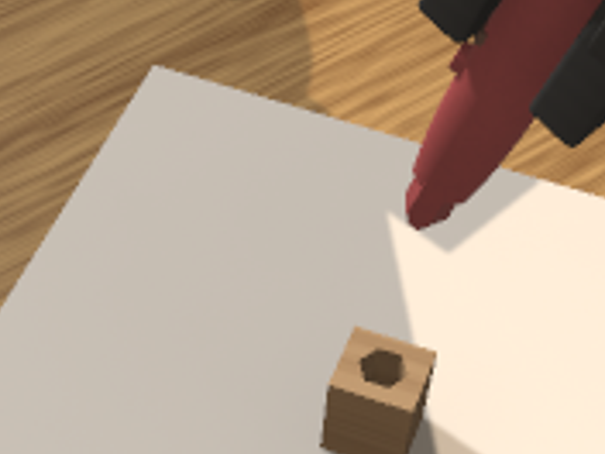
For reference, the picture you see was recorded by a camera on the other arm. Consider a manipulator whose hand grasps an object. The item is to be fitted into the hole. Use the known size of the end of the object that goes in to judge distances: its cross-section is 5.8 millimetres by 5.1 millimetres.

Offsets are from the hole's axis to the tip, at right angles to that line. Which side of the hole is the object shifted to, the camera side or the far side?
The far side, 6 mm.
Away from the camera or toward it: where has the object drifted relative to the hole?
Away from it
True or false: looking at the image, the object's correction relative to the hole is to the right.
False
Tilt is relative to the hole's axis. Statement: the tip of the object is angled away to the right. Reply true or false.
false
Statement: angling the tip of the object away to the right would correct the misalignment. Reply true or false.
true
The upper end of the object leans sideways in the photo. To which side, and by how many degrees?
Right, 16°
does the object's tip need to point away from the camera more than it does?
no
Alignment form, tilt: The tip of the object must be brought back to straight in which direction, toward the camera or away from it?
The tip must be brought back 2° toward the camera.
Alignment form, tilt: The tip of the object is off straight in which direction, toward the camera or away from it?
The tip is off straight by 2° away from the camera.
